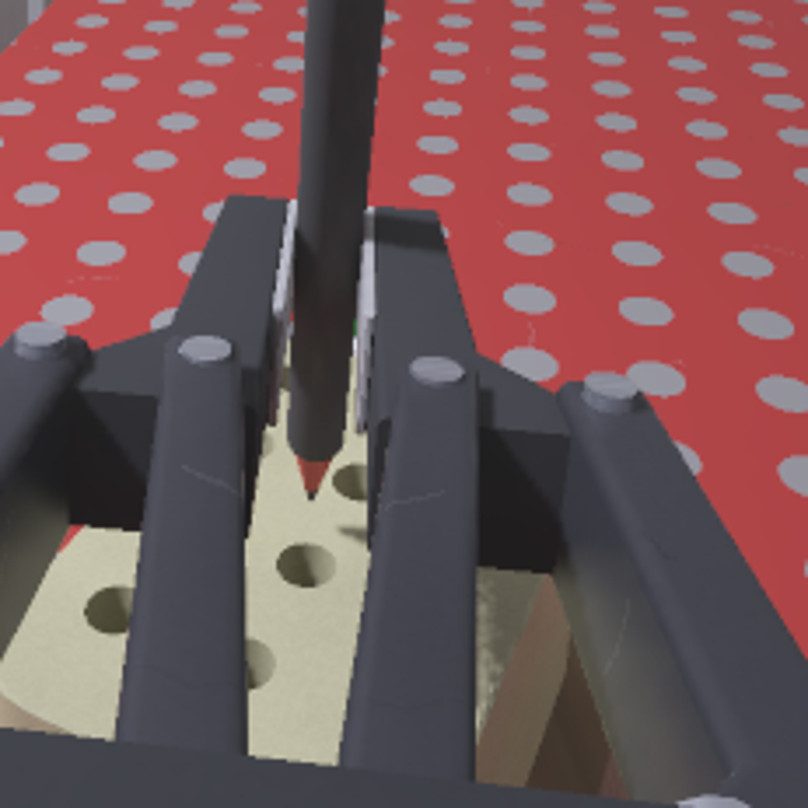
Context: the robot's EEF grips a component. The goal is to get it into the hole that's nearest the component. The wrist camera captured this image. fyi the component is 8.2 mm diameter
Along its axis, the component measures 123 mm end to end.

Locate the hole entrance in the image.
x=306, y=564
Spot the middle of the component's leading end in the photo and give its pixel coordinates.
x=311, y=499
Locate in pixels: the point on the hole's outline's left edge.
x=276, y=563
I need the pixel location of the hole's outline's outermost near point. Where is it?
x=306, y=587
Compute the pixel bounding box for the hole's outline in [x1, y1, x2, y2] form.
[276, 543, 336, 587]
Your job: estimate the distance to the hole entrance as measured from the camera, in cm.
20.5 cm
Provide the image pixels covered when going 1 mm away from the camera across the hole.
5.1
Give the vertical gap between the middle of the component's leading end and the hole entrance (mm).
6.1 mm
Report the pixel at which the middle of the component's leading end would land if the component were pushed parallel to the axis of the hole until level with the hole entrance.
x=310, y=532
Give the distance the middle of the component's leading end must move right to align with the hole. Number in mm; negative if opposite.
-0.5
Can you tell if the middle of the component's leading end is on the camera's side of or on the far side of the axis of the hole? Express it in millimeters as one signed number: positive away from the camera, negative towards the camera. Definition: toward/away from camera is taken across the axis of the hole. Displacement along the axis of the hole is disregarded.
6.7
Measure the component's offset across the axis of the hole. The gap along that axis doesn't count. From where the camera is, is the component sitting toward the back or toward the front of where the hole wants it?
back
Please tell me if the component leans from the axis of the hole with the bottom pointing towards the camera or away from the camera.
away
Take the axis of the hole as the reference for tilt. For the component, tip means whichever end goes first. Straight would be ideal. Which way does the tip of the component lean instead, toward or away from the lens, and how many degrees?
Away from the lens, 18°
